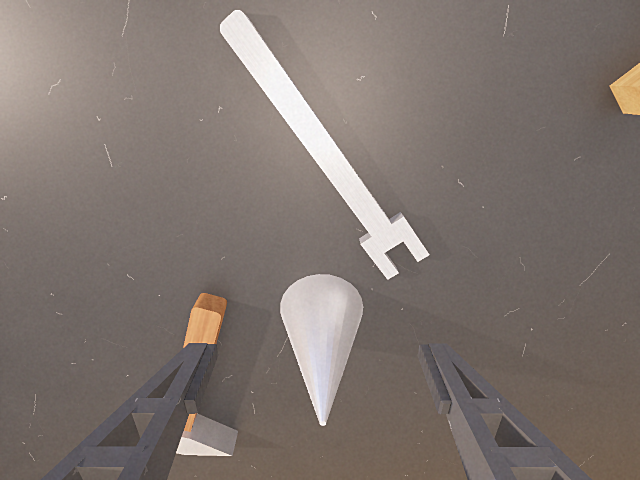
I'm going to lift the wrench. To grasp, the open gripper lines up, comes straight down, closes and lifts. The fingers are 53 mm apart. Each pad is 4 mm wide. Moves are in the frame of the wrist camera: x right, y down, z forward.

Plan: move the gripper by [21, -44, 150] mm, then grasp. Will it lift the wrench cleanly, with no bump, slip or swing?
No

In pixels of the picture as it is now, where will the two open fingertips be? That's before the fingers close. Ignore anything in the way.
[312, 218] and [386, 218]

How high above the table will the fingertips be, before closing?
6 mm

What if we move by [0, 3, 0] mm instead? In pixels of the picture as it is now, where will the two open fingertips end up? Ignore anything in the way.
[218, 360] and [417, 361]

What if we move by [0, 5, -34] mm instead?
[154, 448] and [478, 448]

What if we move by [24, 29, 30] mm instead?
[310, 403] and [458, 403]

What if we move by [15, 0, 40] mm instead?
[288, 315] and [426, 315]

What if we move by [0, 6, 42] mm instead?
[251, 328] and [386, 329]

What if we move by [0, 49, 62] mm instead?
[260, 413] and [377, 413]

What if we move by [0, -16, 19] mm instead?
[236, 280] and [400, 280]

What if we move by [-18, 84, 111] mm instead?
[245, 428] and [333, 428]
